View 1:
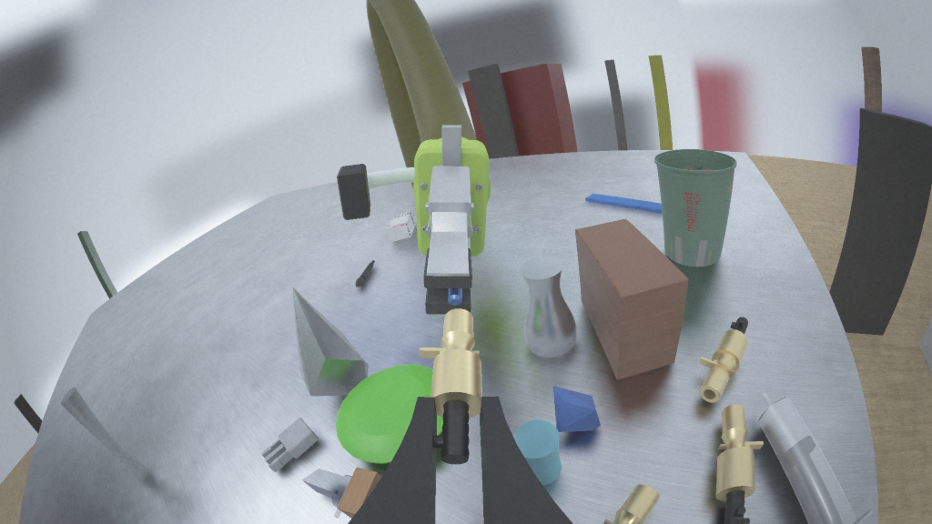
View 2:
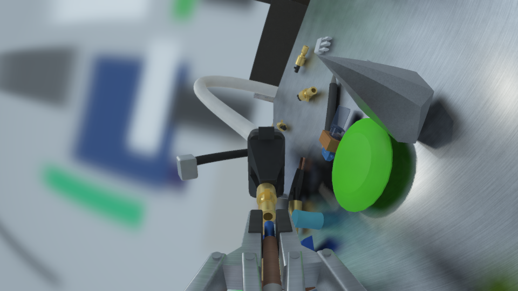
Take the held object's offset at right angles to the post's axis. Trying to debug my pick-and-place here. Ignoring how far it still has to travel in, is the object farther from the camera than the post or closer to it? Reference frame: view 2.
Farther

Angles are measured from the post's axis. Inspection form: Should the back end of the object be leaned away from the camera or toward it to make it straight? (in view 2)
The back end should be leaned 2° away from the camera.

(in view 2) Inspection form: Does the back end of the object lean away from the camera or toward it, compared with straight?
The back end leans 2° toward the camera.

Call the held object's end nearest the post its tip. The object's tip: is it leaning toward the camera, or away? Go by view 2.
away
